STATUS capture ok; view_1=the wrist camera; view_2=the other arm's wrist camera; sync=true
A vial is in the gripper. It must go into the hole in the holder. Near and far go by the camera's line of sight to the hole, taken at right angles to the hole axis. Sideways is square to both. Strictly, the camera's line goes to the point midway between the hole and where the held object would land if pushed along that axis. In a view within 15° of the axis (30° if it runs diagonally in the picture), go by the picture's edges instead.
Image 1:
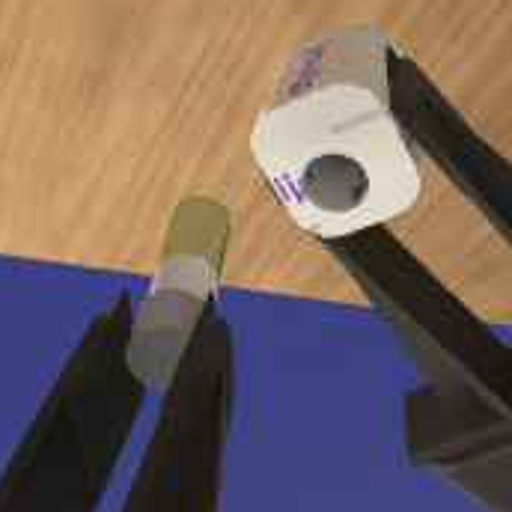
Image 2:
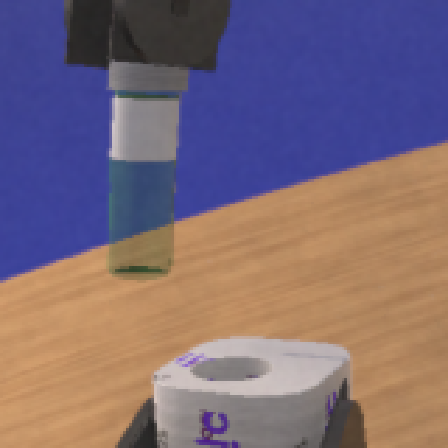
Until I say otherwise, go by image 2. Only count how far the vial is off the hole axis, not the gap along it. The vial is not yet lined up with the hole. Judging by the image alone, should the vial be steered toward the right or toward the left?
Toward the right
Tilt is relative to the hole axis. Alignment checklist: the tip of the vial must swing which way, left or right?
right
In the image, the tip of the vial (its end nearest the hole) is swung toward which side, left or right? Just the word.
left
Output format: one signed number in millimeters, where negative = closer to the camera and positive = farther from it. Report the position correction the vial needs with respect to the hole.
-19
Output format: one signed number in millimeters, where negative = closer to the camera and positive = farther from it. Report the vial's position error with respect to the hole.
19
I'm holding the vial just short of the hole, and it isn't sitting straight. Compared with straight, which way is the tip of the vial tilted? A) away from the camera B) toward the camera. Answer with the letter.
A
